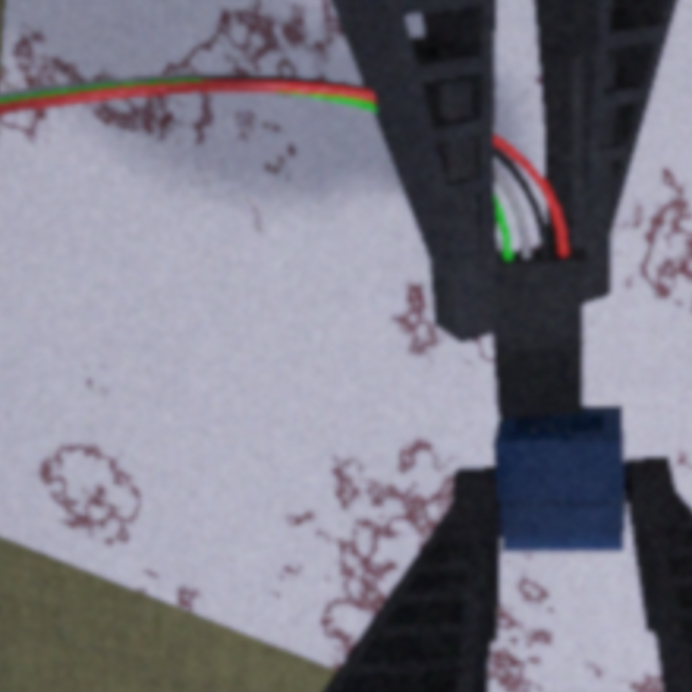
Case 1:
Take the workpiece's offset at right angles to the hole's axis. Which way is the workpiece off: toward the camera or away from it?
Away from the camera, 4 mm.
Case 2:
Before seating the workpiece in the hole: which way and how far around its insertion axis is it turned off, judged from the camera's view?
counterclockwise 12°
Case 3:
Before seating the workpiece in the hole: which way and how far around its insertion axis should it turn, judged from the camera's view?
clockwise 12°
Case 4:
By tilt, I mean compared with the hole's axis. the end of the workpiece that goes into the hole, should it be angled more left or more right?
right
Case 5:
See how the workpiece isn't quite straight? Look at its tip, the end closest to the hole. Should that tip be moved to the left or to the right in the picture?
Right
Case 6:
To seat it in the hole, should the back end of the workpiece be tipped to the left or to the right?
left
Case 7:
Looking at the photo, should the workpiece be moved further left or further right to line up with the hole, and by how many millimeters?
Further right, 3 mm
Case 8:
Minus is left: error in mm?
-3 mm
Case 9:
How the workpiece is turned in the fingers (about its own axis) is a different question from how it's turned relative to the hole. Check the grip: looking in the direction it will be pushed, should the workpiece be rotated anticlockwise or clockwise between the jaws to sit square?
It should be rotated anticlockwise between the jaws.
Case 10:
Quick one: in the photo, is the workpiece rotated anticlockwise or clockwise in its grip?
It's rotated clockwise in its grip.
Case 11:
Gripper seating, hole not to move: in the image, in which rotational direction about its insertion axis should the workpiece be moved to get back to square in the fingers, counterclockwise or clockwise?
Counterclockwise
